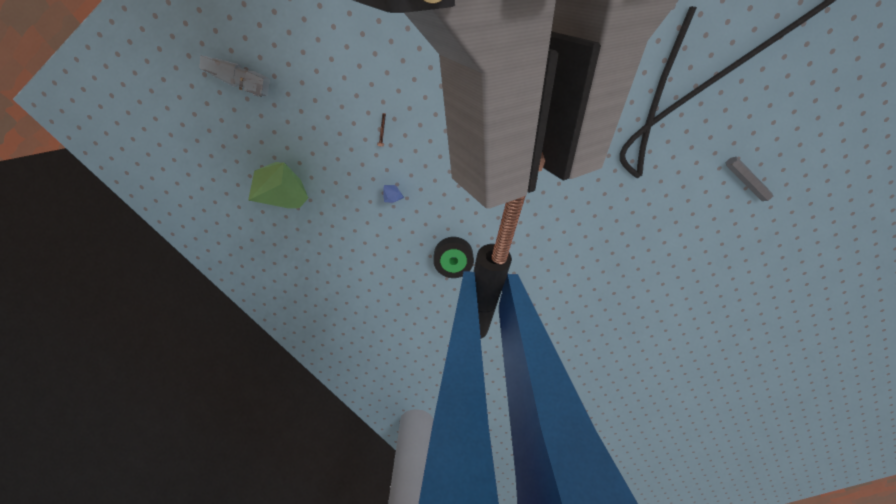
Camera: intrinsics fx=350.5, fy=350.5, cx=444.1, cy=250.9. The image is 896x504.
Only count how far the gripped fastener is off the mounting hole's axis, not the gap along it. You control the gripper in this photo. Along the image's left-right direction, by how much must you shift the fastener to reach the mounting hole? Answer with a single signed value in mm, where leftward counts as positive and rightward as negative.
+1 mm

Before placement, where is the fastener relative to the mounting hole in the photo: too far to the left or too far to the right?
It's too far to the right.

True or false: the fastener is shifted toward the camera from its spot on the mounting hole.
True

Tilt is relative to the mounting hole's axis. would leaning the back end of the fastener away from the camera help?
no

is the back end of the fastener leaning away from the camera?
yes

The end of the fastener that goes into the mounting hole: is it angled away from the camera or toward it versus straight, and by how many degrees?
Toward the camera, 5°
